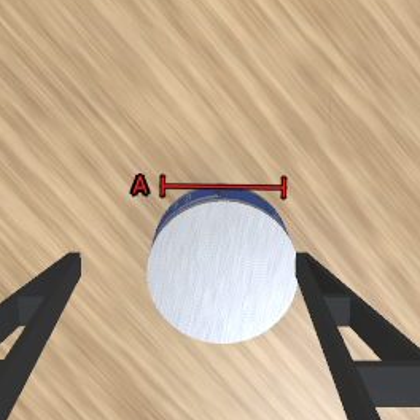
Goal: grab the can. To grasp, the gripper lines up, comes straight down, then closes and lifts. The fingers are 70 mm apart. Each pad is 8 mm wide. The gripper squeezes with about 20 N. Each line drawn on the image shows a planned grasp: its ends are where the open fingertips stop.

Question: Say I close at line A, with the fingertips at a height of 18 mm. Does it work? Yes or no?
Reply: No
